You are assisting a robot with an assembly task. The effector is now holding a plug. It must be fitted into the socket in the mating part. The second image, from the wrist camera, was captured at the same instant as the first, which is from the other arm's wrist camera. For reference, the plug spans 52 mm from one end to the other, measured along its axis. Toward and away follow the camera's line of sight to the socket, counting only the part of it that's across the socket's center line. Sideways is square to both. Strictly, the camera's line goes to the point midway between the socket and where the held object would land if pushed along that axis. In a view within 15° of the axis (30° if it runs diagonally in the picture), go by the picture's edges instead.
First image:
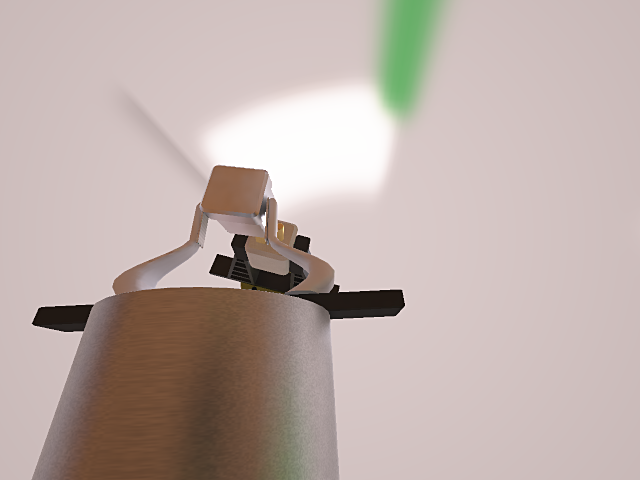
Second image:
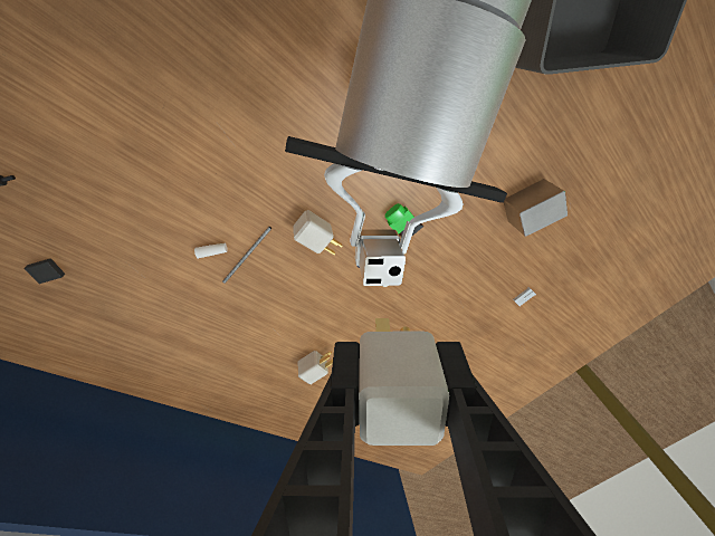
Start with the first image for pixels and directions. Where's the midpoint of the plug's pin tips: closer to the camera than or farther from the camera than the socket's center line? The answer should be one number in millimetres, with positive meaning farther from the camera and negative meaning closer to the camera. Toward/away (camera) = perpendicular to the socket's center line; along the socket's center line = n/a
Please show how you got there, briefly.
The first image: tip at [270, 223], socket at [253, 217]
The second image: tip at [392, 329], socket at [384, 271]
Let g be the gap along the axis, d the offset away from the first image's camera, and s the offset to the right in the first image
s ≈ 6.3 mm
In the first image it looks 8.8 mm out along the axis: 0.49 g - 0.87 d + 0.04 s = 8.8
In the second image it looks 27.7 mm out along the axis: 0.6 g + 0.38 d + 0.7 s = 27.7
Solving: g = 33.2 mm, d = 8.9 mm
Answer: +8.9

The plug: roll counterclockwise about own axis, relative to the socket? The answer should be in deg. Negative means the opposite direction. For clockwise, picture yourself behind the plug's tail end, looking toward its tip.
+4

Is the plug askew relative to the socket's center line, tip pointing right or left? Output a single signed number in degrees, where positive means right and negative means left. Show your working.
Tip at [270, 223]
50 mm back along its center line: [273, 254]
If it were straight, that would be at [284, 248]
The difference has a component of 12.2 px left
At about 1.3 px/mm, that's 12.2 / 1.3 = 9.4 mm
Its tail end leans asin(9.4 / 50) = 11° that way, so its tip points right
Answer: +11
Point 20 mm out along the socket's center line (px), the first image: [263, 232]
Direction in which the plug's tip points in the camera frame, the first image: [0.11, -0.44, -0.89]
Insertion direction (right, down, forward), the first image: [-0.06, -0.35, -0.93]
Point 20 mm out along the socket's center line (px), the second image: [391, 294]
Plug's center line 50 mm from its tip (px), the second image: [402, 417]
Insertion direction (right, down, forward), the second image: [-0.12, -0.56, 0.82]
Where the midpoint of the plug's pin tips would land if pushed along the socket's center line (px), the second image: [380, 287]
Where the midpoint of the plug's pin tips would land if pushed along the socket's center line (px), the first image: [256, 197]
